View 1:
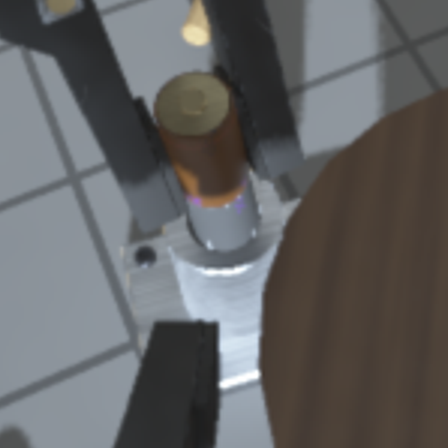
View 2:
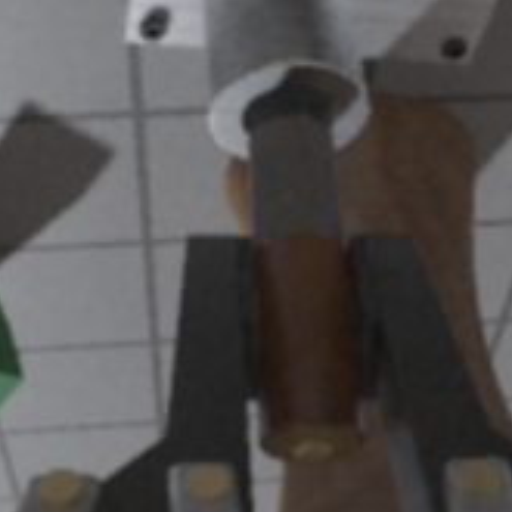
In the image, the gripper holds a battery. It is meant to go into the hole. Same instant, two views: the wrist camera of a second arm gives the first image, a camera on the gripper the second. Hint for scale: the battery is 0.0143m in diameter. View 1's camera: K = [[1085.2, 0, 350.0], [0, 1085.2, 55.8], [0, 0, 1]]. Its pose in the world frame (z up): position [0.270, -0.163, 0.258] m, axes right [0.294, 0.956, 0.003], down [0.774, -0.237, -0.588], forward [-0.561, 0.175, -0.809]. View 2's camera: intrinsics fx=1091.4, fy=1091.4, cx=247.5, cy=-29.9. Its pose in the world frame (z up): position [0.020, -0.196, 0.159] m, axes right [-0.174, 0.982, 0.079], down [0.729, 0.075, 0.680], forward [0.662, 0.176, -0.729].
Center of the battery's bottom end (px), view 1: (226, 221)
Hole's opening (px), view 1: (223, 217)
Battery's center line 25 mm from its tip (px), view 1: (211, 168)
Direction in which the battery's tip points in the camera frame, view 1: [0.03, 0.54, 0.84]
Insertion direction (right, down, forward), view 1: [0.00, 0.59, 0.81]
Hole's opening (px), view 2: (289, 116)
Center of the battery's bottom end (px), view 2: (290, 139)
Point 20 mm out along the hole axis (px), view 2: (303, 218)
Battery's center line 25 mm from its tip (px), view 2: (299, 275)
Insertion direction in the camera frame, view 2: [-0.08, -0.68, 0.73]
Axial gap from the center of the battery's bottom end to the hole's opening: 3 mm
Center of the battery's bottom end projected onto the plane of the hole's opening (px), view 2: (288, 126)
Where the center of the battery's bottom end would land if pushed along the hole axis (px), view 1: (228, 226)
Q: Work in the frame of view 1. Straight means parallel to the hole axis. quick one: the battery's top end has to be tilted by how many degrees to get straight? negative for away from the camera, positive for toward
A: -3°
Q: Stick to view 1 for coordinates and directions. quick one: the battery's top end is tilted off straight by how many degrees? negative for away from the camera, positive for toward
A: +3°
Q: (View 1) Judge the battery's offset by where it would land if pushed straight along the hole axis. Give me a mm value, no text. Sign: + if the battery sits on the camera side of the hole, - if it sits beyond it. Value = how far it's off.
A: 3
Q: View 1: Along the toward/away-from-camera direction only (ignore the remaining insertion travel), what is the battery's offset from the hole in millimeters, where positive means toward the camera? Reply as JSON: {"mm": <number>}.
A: {"mm": 3}
